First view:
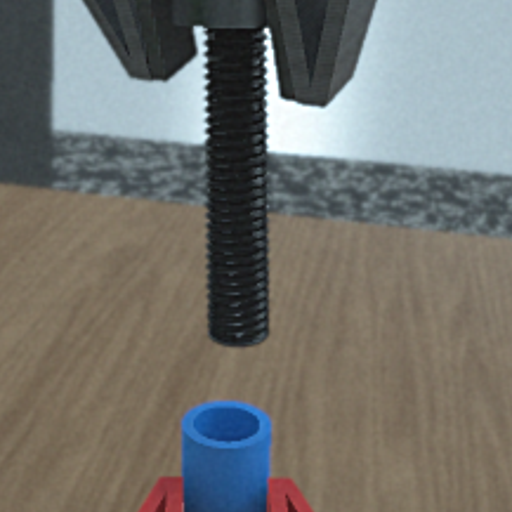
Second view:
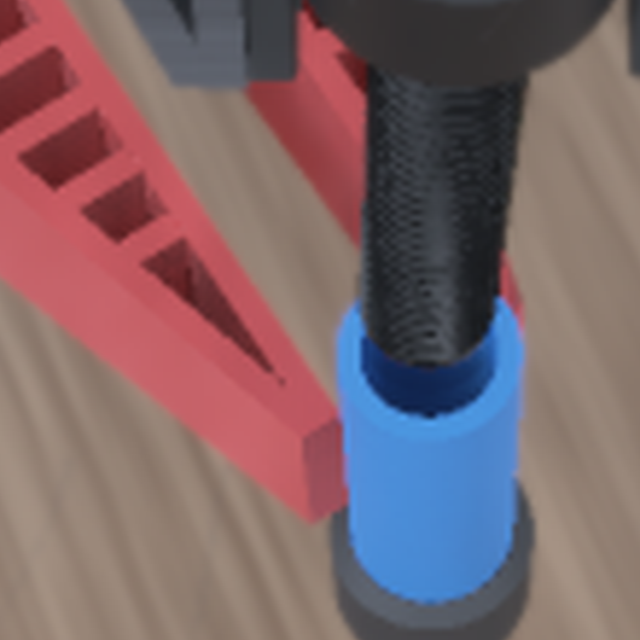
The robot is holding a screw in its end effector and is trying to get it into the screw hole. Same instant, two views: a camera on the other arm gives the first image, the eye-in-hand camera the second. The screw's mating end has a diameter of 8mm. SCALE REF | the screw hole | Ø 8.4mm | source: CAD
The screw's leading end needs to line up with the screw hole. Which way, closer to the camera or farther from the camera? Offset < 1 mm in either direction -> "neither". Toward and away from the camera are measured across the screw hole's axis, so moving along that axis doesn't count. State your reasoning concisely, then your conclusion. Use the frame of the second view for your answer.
The second view: leading end at (427, 306), screw hole at (429, 352)
The first view: leading end at (238, 335), screw hole at (226, 423)
Let g be the gap along the axis, d the offset away from the second view's camera, and s the offset to the right in the second view
s ≈ -0.1 mm
In the second view it looks 2.6 mm out along the axis: 0.41 g + 0.91 d = 2.6
In the first view it looks 10.5 mm out along the axis: 0.86 g - 0.44 d + 0.26 s = 10.5
Solving: g = 11.1 mm, d = -2.2 mm
So: farther
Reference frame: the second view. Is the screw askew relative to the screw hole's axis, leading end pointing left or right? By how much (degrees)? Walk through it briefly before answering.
Leading end at (427, 306)
30 mm back along its center line: (451, 33)
If it were straight, that would be at (422, 31)
The difference has a component of 28.6 px right
At about 21.27 px/mm, that's 28.6 / 21.27 = 1.3 mm
Its back end leans asin(1.3 / 30) = 2° that way, so its leading end points left
So: 2 degrees left
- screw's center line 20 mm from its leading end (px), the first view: (237, 179)
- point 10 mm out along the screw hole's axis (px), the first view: (228, 350)
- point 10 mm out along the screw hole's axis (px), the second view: (428, 279)
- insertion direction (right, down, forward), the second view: [0.06, 0.22, 0.97]
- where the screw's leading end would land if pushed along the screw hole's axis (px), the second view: (428, 387)
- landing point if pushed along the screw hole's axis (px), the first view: (236, 416)
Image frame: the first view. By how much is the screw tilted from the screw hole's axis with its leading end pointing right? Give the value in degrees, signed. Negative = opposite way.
+2
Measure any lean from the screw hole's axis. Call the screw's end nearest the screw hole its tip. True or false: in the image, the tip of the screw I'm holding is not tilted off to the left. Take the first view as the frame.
True
